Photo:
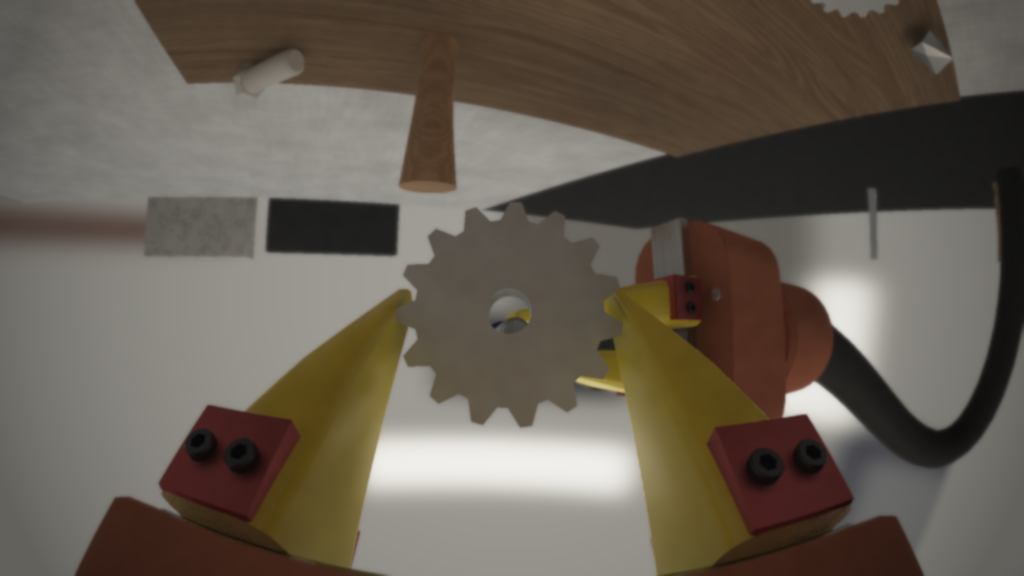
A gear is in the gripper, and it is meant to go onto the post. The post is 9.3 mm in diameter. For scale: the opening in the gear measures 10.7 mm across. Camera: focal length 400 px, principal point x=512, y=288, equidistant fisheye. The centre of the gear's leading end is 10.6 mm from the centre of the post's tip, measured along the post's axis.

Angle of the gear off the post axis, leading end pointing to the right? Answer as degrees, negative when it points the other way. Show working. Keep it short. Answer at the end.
Leading end at x=509, y=316
10 mm back along its center line: x=508, y=311
If it were straight, that would be at x=515, y=312
The difference has a component of 6.3 px to the left
At about 4.22 px/mm, that's 6.3 / 4.22 = 1.5 mm
Its back end leans asin(1.5 / 10) = 9° that way, so its leading end points to the right
Final answer: +9
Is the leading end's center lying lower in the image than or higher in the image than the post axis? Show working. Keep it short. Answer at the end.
Leading end at x=509, y=316, post at x=516, y=332
Gap along the axis ≈ 10.6 mm
Pushed straight on, it lands at x=504, y=320
Its miss has a component of 12.0 px toward the top of the picture
Scale that way ≈ 3.48 px/mm
Offset = 12.0 / 3.48 = 3.4 mm
Final answer: higher
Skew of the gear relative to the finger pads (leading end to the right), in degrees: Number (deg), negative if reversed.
0
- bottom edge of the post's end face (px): x=516, y=344
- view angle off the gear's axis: 7°
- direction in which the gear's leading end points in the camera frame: [0.01, 0.19, 0.98]
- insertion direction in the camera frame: [-0.14, 0.18, 0.97]
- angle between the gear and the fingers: 41°
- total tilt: 9°
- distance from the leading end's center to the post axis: 4.7 mm
